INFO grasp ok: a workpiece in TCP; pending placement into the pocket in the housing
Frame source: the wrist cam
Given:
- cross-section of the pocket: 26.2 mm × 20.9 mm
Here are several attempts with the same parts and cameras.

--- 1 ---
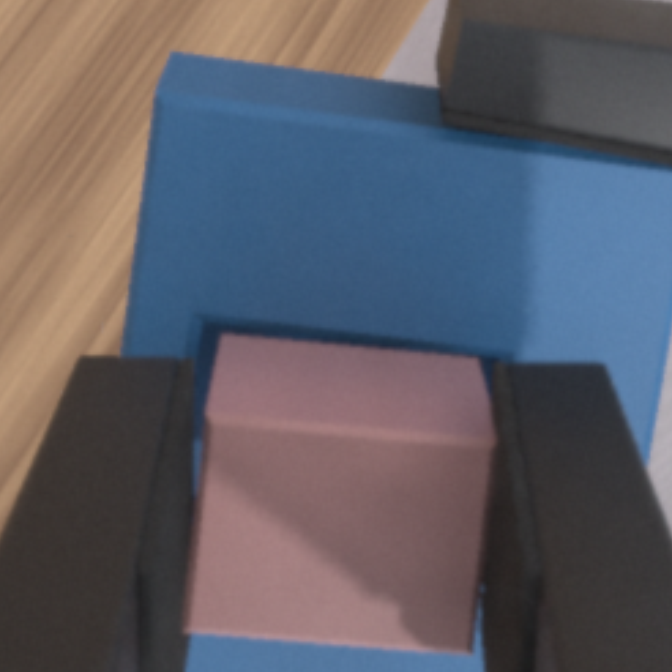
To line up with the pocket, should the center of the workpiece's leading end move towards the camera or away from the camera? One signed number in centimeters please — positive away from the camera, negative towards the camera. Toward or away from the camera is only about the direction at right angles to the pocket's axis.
0.21

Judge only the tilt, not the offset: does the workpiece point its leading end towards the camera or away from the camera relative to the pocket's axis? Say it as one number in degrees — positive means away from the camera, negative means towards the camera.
5

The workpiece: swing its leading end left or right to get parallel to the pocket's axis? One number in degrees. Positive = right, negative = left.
0

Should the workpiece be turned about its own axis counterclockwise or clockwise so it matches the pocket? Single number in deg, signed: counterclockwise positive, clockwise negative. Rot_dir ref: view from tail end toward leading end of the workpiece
-2
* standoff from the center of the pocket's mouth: 0.11 cm

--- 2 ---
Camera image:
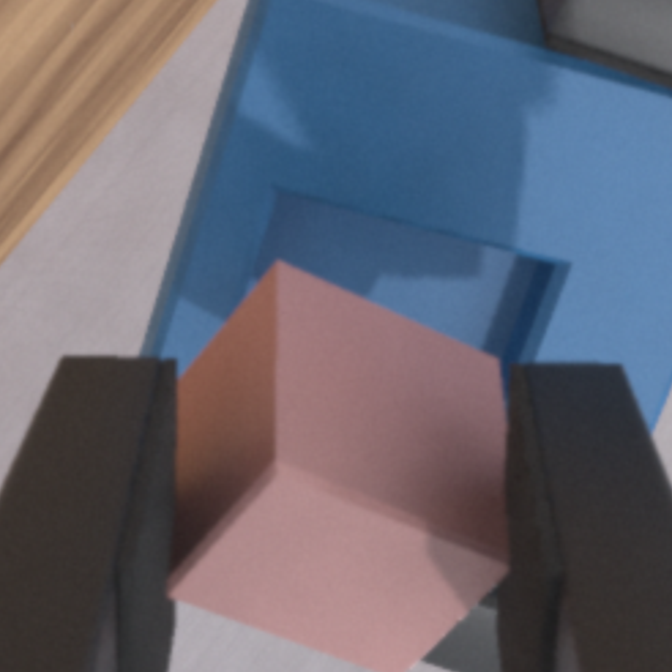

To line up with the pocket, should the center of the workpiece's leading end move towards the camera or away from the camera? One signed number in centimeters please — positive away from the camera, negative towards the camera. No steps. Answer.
0.26

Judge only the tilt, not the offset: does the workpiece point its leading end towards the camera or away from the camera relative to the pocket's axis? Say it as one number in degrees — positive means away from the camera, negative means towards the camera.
-13

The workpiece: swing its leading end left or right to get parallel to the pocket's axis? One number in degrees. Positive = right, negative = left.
1

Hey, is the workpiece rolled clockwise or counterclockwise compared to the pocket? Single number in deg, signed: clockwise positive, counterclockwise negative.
16
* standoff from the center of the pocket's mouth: 0.94 cm

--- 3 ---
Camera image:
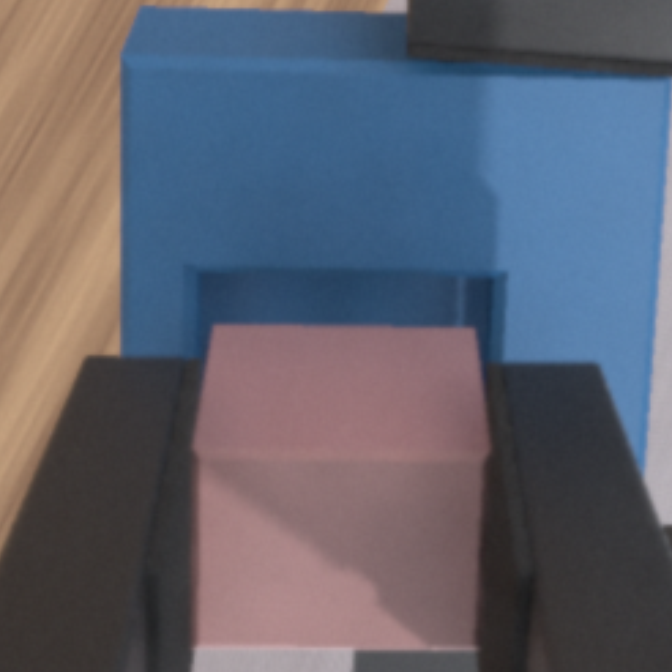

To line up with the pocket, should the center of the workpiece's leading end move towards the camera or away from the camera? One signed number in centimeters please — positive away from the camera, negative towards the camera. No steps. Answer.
0.00

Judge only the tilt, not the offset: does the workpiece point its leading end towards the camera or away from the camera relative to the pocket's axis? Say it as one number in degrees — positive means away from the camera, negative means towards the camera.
0

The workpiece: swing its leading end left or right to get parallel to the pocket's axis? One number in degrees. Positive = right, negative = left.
0

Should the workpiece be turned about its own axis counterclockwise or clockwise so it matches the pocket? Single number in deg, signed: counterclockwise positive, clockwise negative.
0
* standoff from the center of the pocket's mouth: 0.44 cm

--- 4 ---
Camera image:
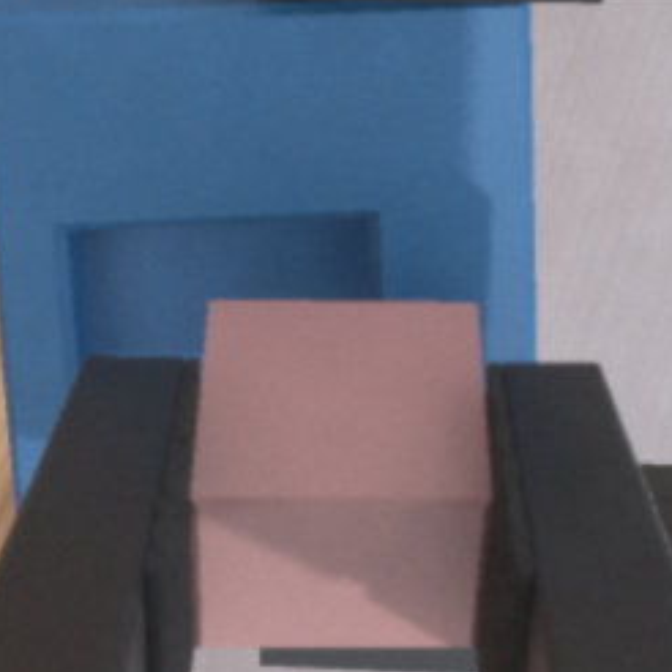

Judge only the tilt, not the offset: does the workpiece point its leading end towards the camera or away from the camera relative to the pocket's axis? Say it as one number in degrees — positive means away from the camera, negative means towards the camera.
-18

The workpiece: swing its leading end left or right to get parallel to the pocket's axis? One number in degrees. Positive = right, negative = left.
2

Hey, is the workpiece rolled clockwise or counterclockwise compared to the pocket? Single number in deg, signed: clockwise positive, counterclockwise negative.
4
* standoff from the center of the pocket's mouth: 0.55 cm
